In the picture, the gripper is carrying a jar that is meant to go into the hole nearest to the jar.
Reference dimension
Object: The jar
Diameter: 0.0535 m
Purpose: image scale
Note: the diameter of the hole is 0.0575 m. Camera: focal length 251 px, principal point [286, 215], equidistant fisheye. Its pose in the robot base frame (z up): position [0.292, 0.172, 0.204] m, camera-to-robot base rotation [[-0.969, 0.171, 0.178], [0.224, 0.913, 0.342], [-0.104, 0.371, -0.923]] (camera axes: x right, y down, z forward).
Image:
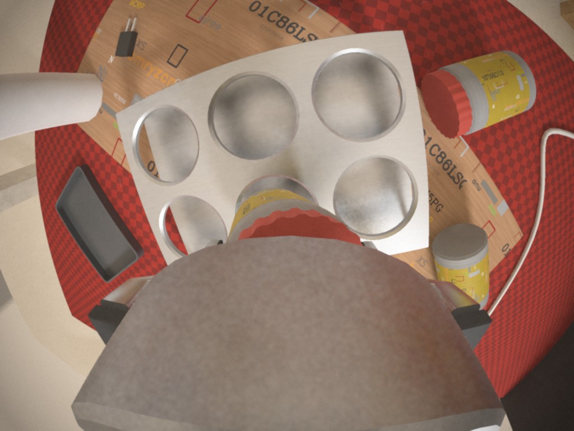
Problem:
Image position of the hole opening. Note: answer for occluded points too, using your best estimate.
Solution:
[277, 217]
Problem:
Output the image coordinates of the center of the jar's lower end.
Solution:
[273, 229]
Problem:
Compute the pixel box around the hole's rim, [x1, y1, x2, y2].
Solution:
[237, 177, 318, 253]
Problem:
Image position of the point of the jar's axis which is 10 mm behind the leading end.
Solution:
[275, 232]
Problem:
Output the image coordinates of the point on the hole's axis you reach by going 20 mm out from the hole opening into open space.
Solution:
[272, 229]
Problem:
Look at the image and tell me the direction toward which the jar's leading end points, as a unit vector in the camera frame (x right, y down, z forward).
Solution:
[-0.15, -0.18, 0.97]
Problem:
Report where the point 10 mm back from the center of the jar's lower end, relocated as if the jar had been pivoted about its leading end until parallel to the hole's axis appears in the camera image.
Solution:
[271, 236]
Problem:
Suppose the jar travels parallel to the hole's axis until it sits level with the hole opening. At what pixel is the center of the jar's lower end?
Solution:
[277, 220]
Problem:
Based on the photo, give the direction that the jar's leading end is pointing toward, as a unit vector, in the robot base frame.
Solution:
[0.29, 0.14, -0.95]
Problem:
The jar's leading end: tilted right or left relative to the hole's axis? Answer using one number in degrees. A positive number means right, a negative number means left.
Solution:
-10
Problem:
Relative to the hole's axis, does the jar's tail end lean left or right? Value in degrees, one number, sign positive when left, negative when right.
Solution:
-10
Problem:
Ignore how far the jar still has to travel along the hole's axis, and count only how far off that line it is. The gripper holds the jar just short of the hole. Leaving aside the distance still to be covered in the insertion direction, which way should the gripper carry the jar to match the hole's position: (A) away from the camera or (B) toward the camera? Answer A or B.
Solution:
B
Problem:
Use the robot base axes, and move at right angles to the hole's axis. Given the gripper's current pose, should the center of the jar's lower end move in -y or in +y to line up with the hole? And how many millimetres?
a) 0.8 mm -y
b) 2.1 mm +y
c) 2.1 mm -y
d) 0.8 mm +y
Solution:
c
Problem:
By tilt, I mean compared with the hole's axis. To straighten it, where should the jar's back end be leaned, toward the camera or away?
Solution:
It should be leaned away from the camera.
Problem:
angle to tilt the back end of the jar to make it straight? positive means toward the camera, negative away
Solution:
-16°
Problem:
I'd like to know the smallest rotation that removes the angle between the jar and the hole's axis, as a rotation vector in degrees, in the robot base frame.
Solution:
[-8, 17, 0]
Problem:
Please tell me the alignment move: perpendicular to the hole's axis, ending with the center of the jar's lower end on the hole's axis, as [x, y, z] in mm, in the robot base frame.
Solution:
[-0.4, -2.1, 0.0]
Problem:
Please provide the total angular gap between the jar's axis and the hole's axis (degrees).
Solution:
18
